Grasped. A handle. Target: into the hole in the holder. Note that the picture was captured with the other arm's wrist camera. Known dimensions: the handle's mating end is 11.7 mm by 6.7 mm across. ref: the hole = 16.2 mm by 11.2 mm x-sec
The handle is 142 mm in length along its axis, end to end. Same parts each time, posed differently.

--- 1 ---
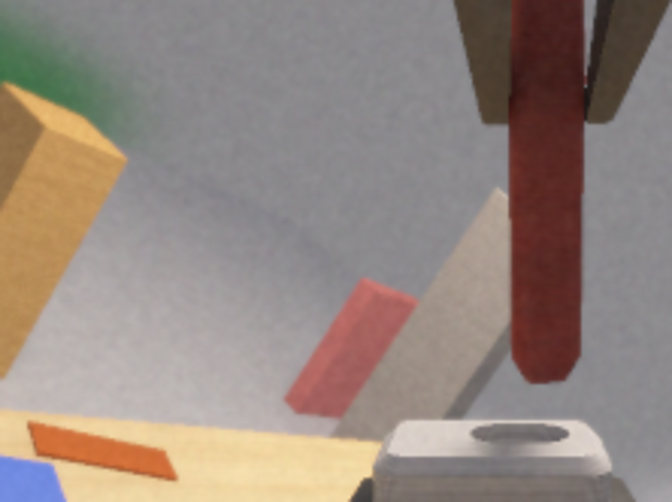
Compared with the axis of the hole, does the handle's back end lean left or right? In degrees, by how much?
Left, 1°

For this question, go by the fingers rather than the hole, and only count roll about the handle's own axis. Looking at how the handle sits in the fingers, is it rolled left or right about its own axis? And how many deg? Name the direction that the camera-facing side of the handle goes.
Right, 19°

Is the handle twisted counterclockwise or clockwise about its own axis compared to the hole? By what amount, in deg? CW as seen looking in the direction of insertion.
Counterclockwise, 19°

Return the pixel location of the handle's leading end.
(546, 379)

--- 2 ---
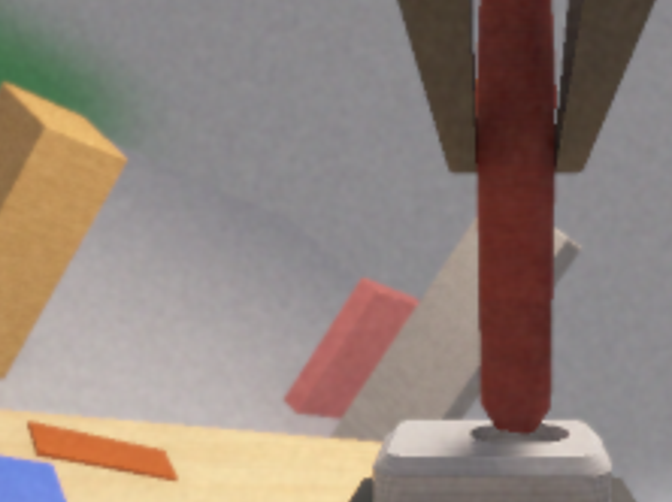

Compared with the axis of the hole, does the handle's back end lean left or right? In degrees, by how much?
0°

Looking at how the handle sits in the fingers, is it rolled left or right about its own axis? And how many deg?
Left, 23°

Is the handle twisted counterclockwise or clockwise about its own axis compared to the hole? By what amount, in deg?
Clockwise, 23°

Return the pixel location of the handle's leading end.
(515, 427)

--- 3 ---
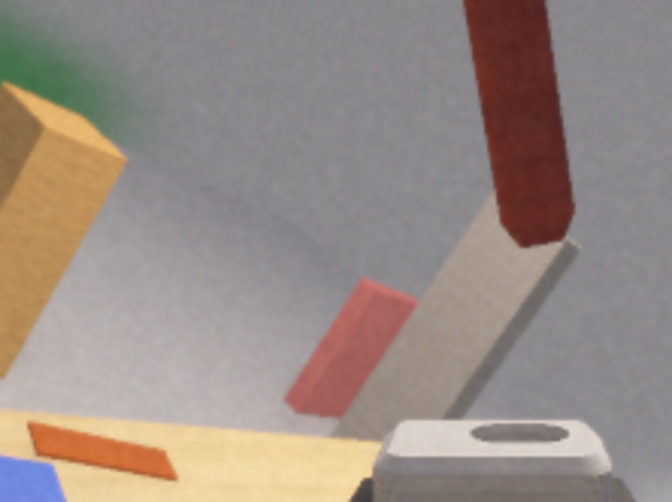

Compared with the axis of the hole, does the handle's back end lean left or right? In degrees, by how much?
Left, 10°

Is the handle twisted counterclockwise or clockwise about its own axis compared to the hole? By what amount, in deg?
Counterclockwise, 4°

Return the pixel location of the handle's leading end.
(541, 243)

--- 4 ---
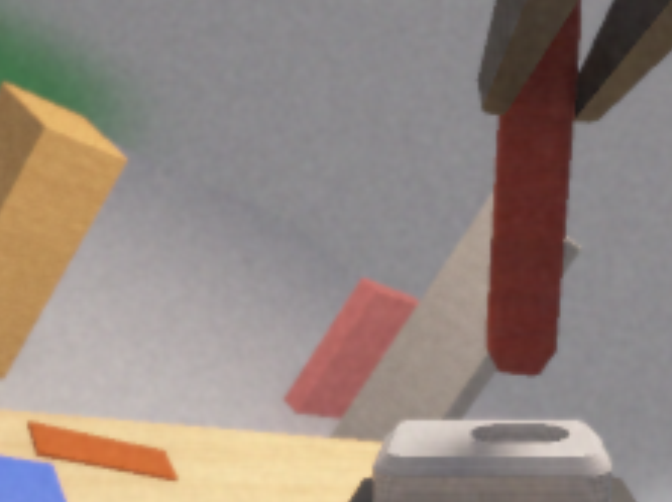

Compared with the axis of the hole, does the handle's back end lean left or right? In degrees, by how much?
Right, 3°

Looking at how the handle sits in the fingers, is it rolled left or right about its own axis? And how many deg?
Left, 27°

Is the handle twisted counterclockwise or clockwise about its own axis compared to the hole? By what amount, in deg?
Clockwise, 8°

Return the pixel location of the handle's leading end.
(519, 372)

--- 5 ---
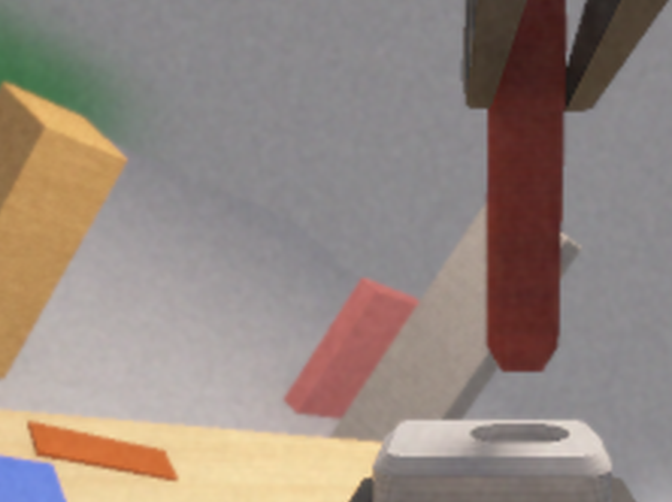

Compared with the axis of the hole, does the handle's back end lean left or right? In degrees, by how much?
0°

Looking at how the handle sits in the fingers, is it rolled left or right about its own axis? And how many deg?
Left, 12°

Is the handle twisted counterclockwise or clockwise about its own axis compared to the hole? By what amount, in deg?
0°

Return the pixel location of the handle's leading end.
(521, 369)

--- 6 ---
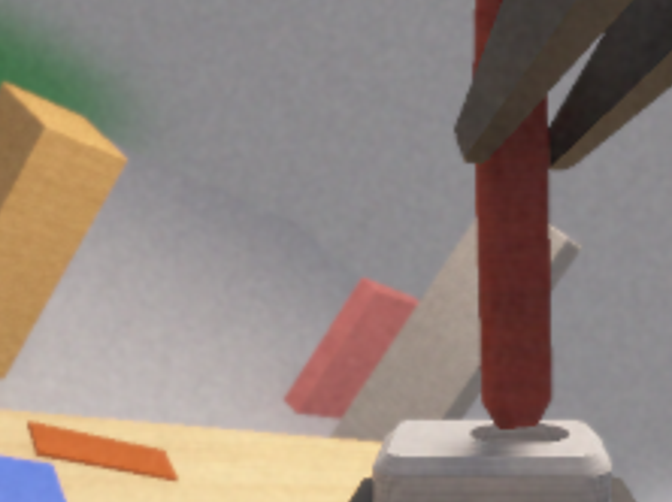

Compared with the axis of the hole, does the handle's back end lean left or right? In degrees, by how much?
Left, 2°

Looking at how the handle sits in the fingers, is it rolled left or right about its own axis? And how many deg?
Left, 8°

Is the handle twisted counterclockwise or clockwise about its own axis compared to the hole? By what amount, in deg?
Counterclockwise, 25°

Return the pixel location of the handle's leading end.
(517, 425)
